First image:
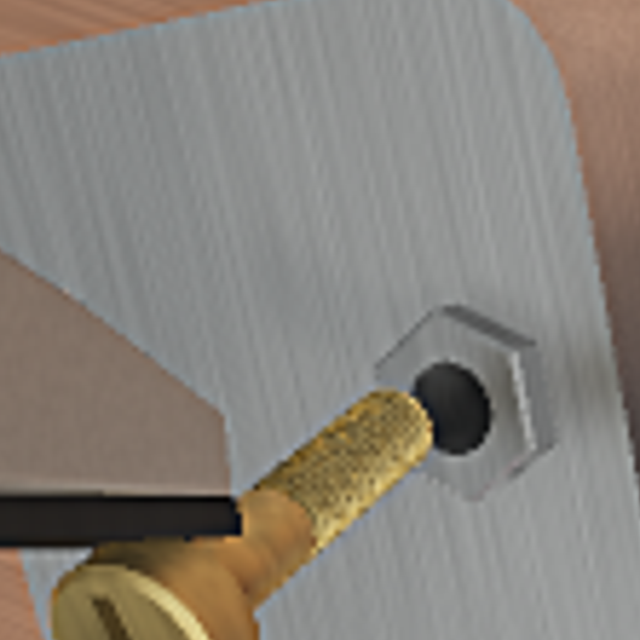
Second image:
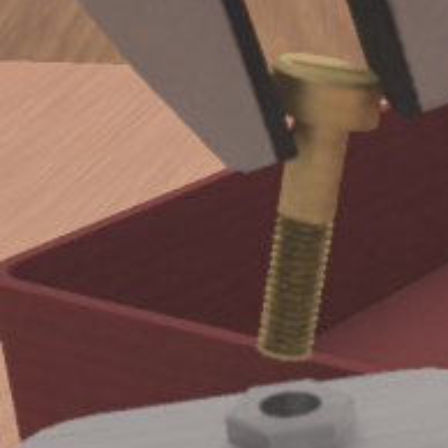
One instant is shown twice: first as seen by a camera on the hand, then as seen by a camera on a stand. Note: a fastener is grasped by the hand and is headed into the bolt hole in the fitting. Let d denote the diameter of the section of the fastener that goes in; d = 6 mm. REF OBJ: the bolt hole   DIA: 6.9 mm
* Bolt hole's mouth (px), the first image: (450, 408)
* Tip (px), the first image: (397, 424)
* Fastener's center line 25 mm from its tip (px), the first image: (191, 600)
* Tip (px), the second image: (284, 351)
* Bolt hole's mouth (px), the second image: (290, 404)
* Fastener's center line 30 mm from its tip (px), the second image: (327, 81)
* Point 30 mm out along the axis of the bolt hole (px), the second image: (260, 140)
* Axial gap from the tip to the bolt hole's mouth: 0.007 m
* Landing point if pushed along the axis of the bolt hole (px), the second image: (290, 405)
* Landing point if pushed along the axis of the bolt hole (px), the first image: (448, 408)
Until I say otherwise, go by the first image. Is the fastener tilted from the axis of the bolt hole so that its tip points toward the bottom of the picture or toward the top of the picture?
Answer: Up
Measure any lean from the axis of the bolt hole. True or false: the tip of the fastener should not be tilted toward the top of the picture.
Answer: True
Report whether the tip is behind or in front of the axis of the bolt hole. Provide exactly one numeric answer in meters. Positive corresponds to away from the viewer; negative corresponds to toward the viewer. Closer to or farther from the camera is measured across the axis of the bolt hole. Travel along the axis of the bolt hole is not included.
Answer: 0.000
